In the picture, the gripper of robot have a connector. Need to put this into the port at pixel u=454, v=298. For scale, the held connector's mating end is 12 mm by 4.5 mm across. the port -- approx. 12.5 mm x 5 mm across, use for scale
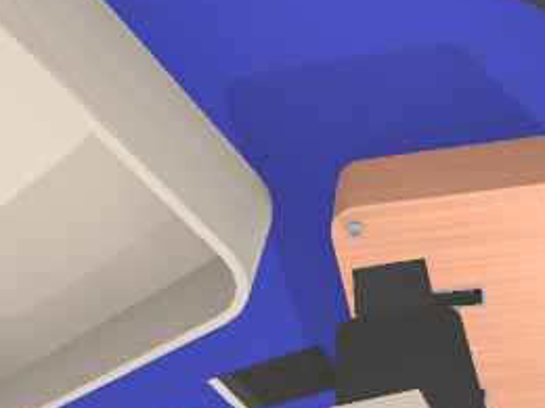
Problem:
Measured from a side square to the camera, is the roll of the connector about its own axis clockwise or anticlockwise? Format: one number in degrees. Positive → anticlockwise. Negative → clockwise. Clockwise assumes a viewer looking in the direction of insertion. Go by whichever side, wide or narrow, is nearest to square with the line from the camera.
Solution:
1
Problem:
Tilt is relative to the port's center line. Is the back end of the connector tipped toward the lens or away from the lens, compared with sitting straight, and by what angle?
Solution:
Away from the lens, 3°
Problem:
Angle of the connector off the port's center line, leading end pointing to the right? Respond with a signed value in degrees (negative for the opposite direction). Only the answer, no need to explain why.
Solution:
-5
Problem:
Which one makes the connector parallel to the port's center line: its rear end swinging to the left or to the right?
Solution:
Left
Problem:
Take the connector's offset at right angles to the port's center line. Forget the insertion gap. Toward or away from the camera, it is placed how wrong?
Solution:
Too much toward the camera
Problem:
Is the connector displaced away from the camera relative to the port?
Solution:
No
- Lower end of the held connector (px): (389, 272)
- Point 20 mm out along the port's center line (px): (464, 365)
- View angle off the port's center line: 43°
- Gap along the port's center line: 25 mm
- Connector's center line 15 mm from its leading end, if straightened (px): (390, 340)
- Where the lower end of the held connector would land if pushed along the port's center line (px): (389, 194)
